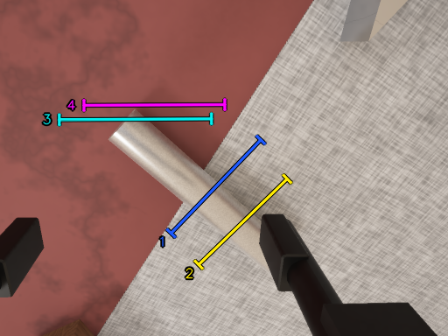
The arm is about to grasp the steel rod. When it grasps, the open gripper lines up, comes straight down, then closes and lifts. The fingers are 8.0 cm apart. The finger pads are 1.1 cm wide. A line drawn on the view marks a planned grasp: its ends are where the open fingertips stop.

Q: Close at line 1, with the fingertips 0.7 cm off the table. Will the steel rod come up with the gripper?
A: Yes
